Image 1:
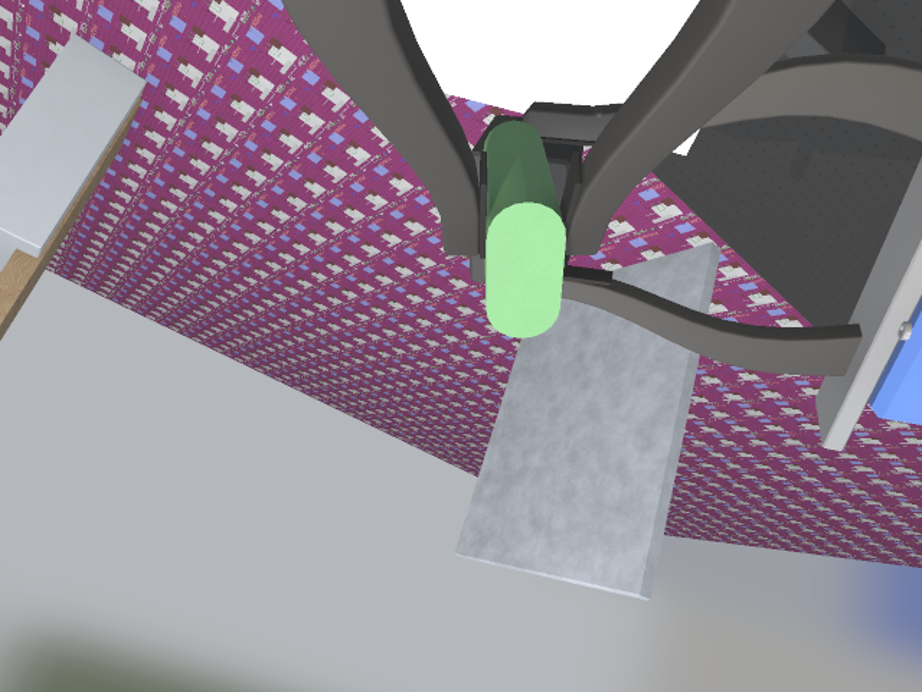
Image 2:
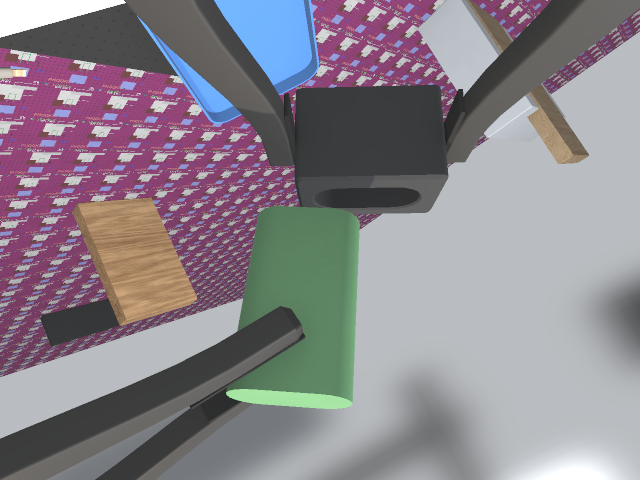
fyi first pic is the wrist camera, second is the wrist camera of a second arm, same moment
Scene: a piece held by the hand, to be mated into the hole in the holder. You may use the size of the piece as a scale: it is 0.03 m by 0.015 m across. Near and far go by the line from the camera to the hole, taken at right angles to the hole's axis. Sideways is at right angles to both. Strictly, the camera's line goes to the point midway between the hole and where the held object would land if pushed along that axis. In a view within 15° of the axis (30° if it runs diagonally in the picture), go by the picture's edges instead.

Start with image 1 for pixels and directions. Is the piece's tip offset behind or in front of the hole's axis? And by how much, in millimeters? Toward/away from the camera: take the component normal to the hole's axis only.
in front, 16.3 mm
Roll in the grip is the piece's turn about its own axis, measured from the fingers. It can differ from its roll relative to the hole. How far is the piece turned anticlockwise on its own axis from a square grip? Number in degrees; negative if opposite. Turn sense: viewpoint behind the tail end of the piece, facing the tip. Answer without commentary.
0
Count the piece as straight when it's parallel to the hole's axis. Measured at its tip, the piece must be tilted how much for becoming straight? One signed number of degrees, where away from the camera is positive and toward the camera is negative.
-10°
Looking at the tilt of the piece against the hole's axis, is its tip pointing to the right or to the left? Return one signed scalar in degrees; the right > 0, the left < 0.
-12
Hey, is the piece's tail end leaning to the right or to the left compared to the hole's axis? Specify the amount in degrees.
right, 12°
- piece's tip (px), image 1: (512, 179)
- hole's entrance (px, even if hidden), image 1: (513, 226)
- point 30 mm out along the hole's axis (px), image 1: (487, 283)
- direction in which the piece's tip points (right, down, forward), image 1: [0.01, -0.58, 0.81]
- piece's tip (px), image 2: (308, 222)
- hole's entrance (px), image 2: (366, 199)
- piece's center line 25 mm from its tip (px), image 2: (300, 300)
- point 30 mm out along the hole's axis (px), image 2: (370, 299)
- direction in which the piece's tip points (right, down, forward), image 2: [0.07, -0.85, 0.51]
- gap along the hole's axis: 7.2 mm
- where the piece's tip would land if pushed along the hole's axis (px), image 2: (308, 199)
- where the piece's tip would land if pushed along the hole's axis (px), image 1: (518, 168)
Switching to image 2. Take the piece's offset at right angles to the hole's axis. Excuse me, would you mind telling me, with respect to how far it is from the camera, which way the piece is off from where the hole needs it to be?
Too near the camera
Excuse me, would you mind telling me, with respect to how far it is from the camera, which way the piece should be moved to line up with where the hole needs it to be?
Farther from the camera
